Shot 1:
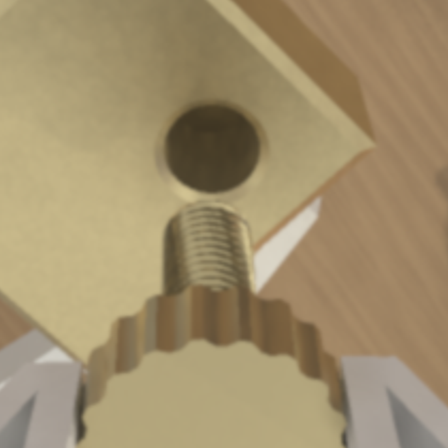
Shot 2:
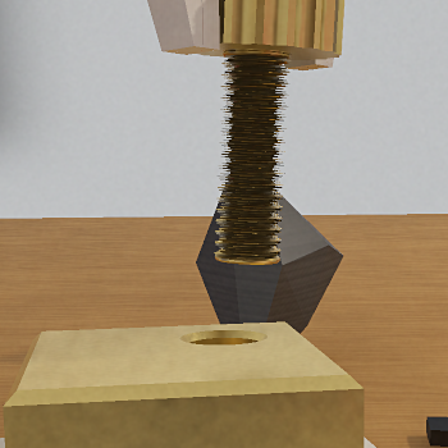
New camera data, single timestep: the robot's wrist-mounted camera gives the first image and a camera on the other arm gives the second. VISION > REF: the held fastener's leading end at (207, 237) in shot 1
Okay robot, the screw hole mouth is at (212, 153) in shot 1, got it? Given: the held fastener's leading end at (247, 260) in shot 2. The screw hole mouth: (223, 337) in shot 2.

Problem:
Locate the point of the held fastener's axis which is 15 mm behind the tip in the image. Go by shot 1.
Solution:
(209, 330)
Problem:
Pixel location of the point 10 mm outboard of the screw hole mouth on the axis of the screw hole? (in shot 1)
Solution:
(213, 196)
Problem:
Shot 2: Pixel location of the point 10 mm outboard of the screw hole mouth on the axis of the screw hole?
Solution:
(222, 255)
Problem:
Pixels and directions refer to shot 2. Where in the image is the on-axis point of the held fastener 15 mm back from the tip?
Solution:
(253, 130)
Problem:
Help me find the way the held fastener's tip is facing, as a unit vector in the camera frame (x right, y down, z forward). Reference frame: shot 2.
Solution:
[-0.04, 0.98, 0.17]
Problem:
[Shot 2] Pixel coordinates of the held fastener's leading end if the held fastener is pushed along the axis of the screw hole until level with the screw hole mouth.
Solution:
(248, 340)
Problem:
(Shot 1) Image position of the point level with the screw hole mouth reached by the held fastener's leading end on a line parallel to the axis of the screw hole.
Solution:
(206, 193)
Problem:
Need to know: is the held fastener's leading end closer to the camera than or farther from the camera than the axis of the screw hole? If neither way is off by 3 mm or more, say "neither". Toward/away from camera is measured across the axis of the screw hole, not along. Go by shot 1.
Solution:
farther
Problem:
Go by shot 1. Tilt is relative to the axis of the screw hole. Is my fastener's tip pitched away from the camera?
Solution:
No.
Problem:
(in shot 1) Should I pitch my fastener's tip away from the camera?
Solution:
Yes.
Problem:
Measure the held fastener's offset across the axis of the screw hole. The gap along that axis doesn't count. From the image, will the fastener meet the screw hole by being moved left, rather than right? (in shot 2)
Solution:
Yes
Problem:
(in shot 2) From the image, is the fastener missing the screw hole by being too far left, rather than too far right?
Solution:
No
